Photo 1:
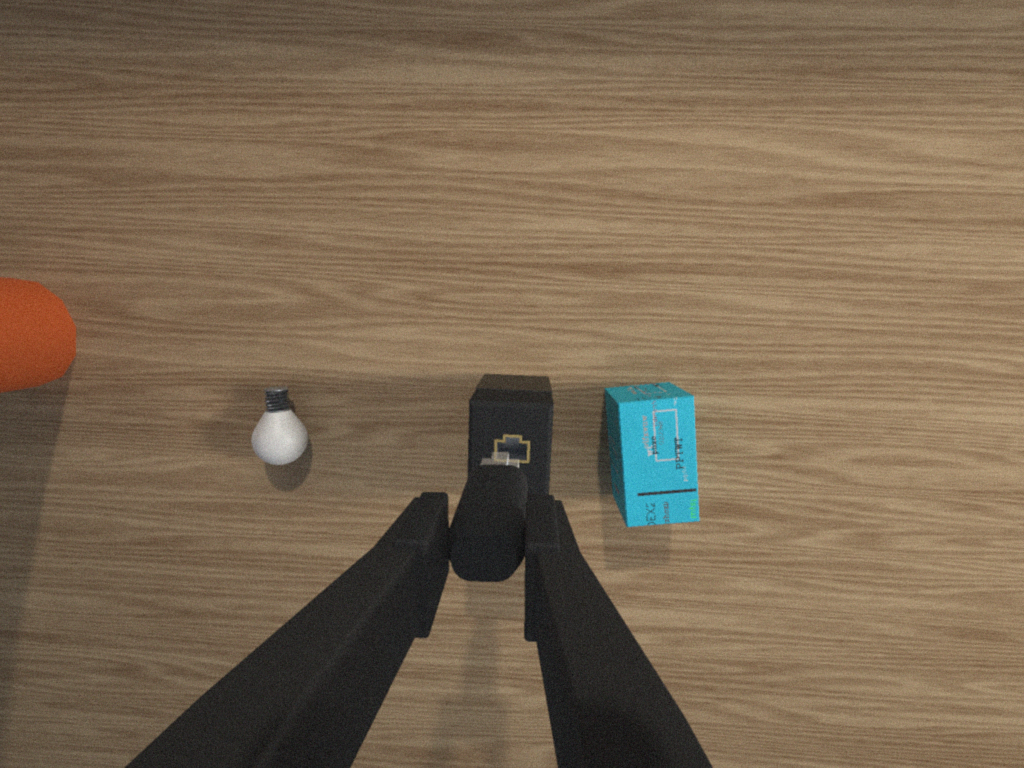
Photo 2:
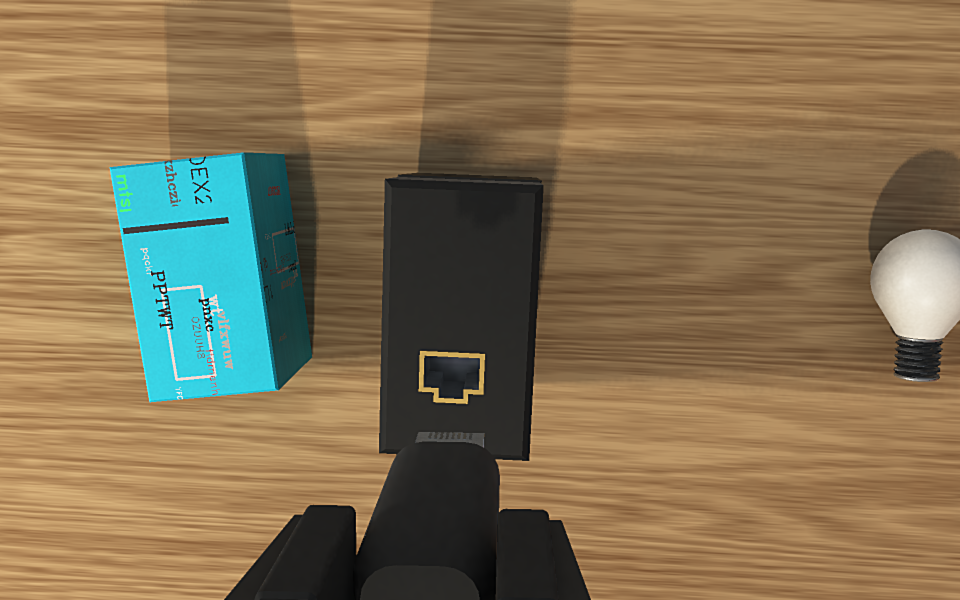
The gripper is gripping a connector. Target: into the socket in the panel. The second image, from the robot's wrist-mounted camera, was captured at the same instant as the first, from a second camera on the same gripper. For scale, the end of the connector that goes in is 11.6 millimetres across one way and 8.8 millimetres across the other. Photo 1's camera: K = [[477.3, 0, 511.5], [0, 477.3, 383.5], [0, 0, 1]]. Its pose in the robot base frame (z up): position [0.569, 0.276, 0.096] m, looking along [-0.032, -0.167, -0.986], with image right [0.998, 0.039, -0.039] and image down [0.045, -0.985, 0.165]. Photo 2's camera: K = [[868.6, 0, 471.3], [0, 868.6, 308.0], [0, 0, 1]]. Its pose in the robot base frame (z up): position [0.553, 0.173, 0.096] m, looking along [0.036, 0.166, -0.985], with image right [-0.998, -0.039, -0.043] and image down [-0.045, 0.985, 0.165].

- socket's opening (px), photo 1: (512, 451)
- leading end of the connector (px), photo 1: (500, 468)
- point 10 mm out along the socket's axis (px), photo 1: (510, 459)
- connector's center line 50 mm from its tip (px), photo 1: (486, 545)
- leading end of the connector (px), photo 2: (451, 450)
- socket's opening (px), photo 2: (451, 372)
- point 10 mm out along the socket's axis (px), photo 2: (448, 384)
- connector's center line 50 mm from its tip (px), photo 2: (424, 585)
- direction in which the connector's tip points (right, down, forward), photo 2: [0.04, -0.16, 0.99]
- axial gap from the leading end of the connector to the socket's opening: 35.2 mm
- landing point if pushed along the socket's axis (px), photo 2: (462, 397)
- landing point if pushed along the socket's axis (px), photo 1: (506, 438)
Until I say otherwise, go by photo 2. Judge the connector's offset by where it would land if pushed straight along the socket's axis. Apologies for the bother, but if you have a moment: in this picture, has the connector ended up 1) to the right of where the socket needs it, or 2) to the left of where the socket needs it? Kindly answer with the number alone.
1
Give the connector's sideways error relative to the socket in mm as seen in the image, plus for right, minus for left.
+2.3 mm
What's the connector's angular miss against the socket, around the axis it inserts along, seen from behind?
2 degrees counterclockwise
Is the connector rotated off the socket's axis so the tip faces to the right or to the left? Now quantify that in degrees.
0 degrees
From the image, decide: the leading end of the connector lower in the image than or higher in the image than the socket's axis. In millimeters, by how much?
lower, 5.4 mm
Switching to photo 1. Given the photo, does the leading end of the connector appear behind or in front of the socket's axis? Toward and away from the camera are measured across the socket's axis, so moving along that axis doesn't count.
in front
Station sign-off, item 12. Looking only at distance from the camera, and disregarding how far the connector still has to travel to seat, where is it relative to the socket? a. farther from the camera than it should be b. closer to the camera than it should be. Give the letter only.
b
